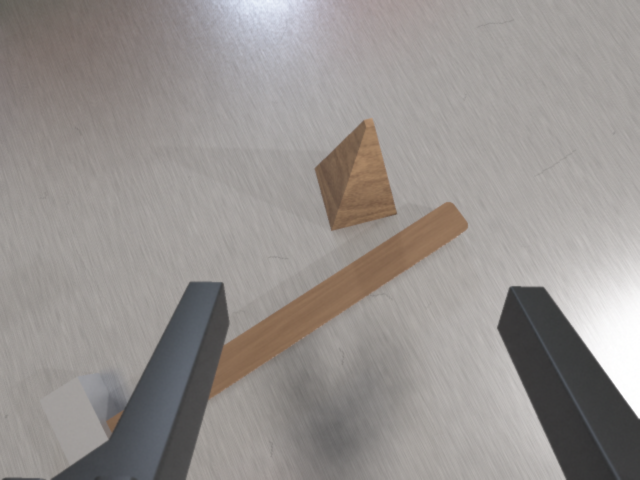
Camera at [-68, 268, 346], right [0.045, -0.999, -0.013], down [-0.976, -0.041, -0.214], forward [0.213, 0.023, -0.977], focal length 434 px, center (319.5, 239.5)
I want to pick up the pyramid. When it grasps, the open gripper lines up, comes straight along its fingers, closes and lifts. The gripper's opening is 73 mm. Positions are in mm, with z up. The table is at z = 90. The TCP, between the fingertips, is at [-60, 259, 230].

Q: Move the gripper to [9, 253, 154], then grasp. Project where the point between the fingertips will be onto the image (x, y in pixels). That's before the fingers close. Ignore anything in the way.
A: [365, 168]

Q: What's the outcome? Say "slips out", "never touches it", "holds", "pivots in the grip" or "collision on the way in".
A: slips out

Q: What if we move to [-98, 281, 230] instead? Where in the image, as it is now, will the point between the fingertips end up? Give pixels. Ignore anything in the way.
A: [269, 458]

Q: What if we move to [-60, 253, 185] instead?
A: [368, 314]

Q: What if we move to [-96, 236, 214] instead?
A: [435, 443]

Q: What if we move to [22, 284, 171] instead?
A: [297, 124]

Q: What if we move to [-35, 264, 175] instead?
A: [340, 252]

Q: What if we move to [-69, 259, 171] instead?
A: [350, 340]

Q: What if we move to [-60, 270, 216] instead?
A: [319, 307]

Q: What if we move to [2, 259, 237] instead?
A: [371, 80]
